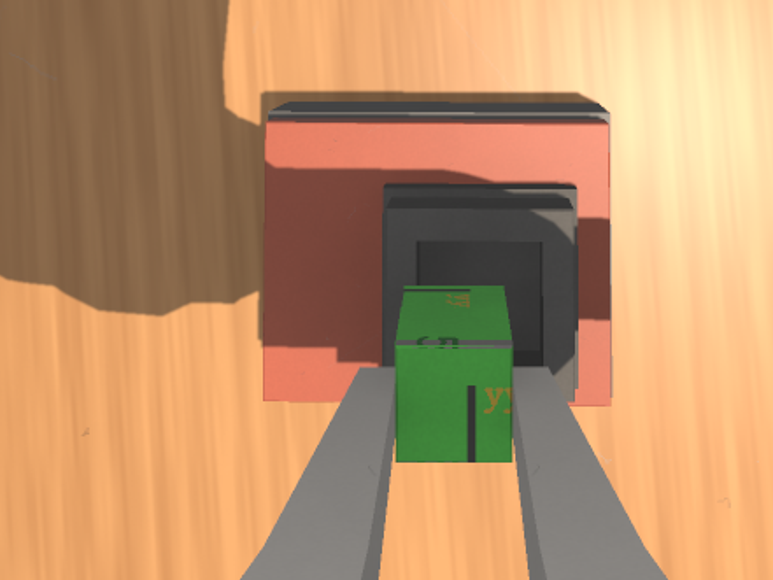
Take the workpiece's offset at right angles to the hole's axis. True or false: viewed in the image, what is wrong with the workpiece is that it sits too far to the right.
False
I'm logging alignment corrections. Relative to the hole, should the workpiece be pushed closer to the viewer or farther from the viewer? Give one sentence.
It should be pushed closer to the viewer.
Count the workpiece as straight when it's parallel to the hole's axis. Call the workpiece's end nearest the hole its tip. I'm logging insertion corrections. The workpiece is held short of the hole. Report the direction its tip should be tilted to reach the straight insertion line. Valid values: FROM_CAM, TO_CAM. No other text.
FROM_CAM
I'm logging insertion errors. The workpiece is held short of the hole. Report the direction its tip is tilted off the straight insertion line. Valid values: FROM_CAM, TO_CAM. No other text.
TO_CAM
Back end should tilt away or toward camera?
toward
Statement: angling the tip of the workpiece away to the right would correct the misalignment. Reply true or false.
true
